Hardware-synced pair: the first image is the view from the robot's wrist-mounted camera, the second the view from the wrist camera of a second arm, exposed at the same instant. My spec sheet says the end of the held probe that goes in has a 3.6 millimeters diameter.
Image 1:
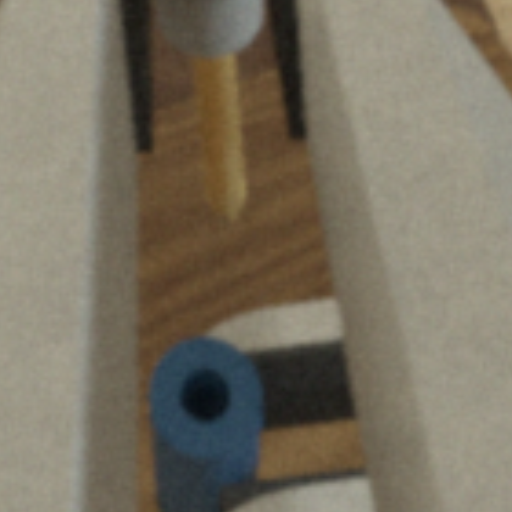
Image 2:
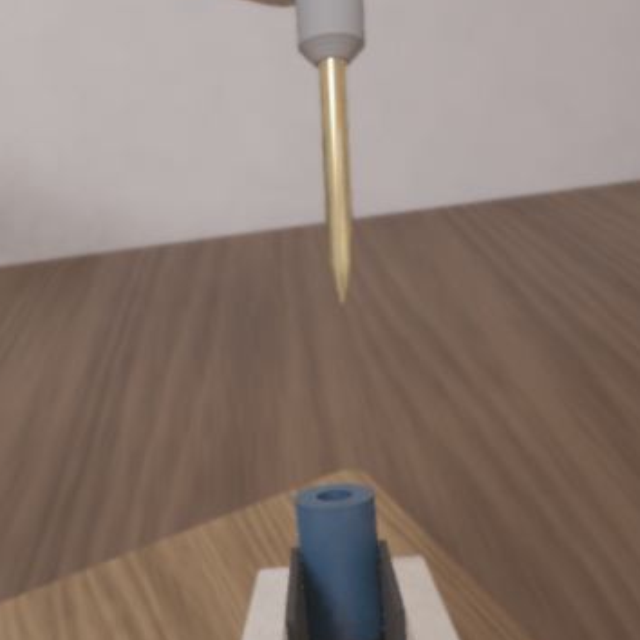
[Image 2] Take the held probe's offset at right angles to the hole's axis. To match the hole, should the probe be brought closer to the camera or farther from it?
Farther
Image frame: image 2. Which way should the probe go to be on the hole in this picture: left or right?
left
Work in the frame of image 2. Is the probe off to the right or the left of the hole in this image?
The right
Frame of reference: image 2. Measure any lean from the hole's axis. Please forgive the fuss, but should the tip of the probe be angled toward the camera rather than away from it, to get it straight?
No
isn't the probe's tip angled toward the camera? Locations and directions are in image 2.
yes
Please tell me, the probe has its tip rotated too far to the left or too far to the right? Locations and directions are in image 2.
Too far to the left.
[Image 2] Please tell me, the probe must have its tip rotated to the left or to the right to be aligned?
To the right.
